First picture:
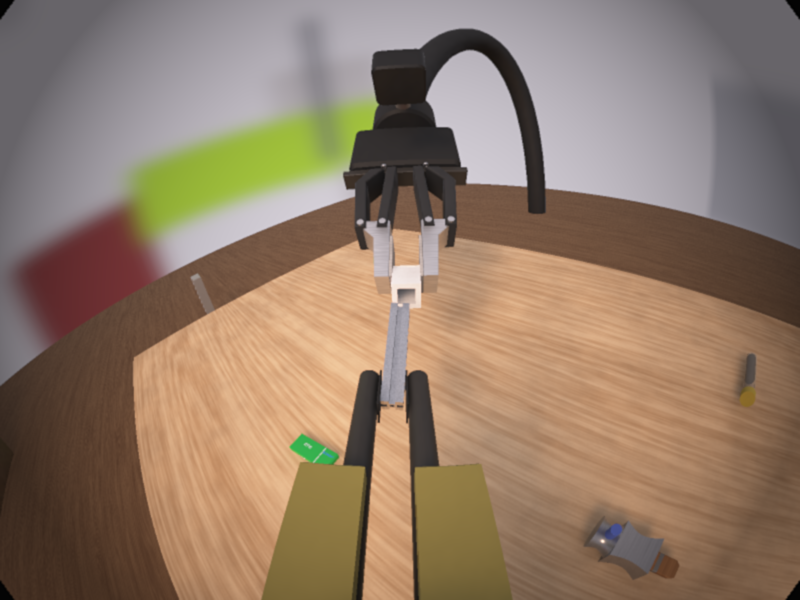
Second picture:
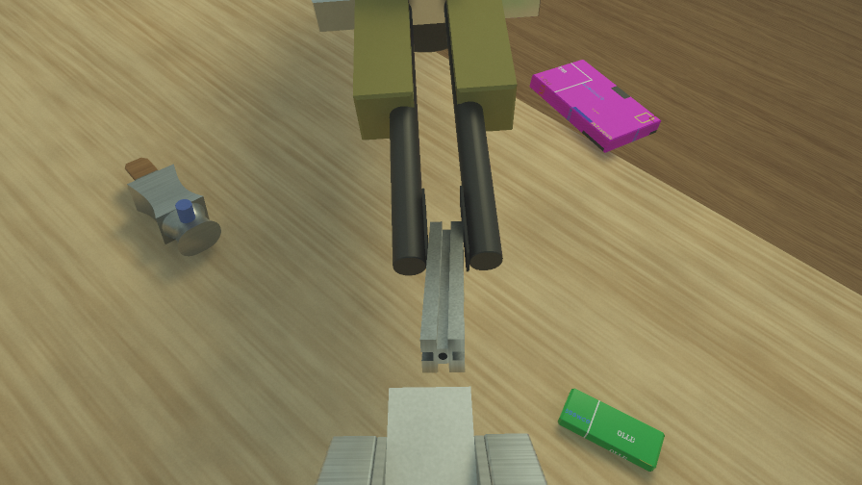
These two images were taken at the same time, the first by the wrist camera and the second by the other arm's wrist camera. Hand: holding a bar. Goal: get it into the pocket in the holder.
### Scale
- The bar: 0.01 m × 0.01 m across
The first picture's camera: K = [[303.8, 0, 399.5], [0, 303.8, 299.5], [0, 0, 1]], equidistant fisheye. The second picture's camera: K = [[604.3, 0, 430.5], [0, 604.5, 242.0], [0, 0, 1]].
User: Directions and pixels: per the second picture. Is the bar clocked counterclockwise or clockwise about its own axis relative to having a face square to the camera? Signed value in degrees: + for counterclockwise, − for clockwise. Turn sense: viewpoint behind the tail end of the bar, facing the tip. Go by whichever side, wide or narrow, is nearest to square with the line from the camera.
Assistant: -4
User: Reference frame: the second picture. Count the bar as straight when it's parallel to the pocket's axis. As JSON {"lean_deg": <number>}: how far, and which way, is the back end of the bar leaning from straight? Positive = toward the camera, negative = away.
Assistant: {"lean_deg": -16}
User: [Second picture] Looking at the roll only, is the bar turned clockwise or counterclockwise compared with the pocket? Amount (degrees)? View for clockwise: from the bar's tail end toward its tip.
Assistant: Clockwise, 3 degrees
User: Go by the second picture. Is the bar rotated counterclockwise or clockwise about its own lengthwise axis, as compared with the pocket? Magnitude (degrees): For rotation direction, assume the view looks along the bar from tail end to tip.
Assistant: Clockwise, 3 degrees
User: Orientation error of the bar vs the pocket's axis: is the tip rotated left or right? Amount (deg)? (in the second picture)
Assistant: Left, 3 degrees
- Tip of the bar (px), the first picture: (400, 308)
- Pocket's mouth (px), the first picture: (406, 296)
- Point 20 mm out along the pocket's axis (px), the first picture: (406, 316)
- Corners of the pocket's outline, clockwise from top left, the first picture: (396, 288), (415, 288), (415, 303), (397, 304)
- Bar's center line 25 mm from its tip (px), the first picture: (397, 347)
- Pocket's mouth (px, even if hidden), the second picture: (430, 407)
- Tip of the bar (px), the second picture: (442, 356)
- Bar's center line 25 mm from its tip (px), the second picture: (445, 293)
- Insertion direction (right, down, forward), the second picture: [0.01, 0.72, -0.69]
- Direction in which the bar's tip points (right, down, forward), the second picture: [-0.04, 0.51, -0.86]
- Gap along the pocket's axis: 12.8 mm
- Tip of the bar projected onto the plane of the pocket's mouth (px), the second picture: (444, 406)
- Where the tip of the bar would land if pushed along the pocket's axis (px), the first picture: (401, 296)
